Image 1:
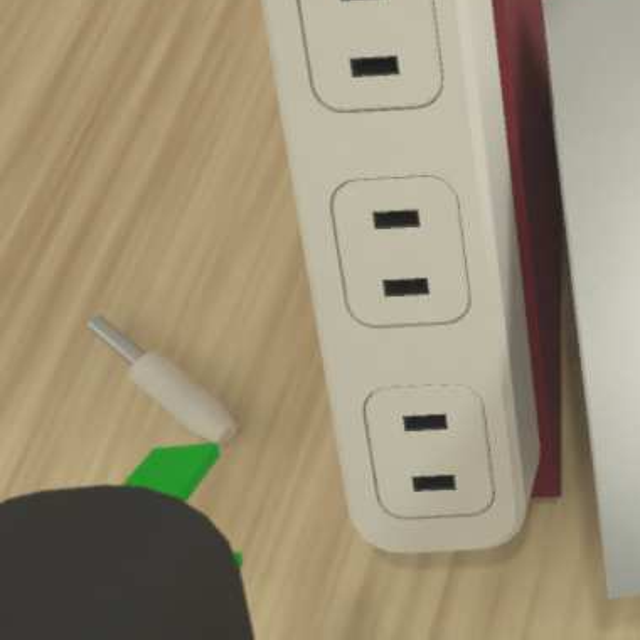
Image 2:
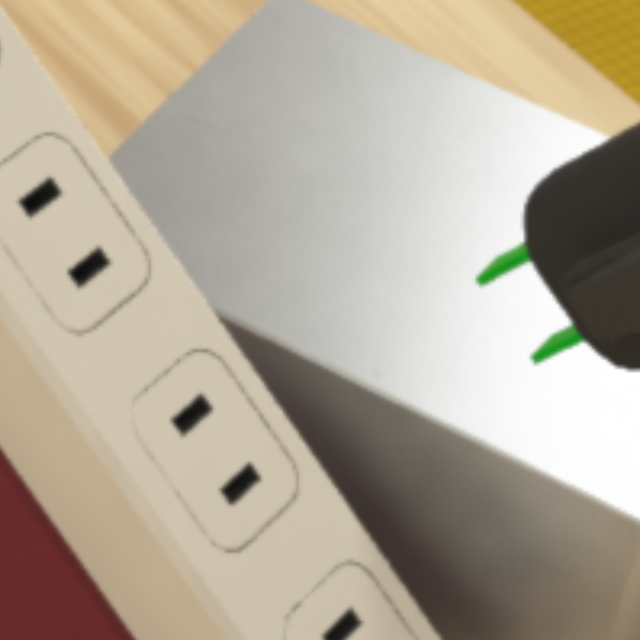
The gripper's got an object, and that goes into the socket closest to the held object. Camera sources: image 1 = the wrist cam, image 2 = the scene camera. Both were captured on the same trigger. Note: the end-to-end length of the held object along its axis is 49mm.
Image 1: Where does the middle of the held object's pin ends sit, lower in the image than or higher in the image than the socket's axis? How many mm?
0 mm
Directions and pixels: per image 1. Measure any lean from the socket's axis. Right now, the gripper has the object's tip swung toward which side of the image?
Left
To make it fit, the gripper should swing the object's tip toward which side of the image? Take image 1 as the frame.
Right
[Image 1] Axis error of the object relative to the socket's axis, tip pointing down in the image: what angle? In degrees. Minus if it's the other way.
0
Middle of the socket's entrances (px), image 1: (401, 253)
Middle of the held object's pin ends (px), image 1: (200, 504)
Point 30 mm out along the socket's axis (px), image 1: (338, 331)
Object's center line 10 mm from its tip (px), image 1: (152, 574)
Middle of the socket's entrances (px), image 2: (216, 449)
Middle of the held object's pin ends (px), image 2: (514, 311)
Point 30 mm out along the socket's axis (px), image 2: (338, 391)
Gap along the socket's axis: 68 mm
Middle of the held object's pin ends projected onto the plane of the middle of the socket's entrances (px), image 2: (217, 452)
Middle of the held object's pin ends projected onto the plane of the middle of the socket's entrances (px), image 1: (400, 256)
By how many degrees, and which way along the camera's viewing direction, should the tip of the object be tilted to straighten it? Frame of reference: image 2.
4° away from the camera
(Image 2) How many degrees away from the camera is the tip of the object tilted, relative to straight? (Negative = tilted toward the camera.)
-4°
